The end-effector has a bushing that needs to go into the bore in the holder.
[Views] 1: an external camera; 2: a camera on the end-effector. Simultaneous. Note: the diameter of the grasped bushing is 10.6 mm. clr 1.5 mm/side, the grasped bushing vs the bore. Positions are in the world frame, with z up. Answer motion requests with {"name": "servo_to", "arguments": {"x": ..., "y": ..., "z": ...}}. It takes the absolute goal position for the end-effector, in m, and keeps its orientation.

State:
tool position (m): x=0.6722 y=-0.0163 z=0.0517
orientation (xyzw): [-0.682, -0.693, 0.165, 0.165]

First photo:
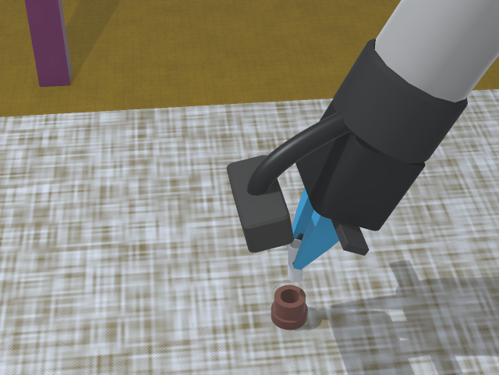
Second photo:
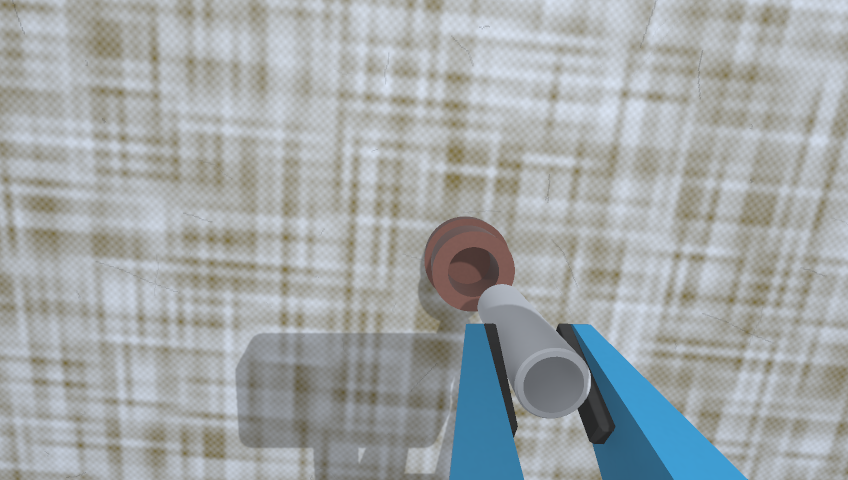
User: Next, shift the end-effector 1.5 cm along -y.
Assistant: {"name": "servo_to", "arguments": {"x": 0.6722, "y": -0.0313, "z": 0.0517}}

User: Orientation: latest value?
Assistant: [-0.682, -0.693, 0.165, 0.165]
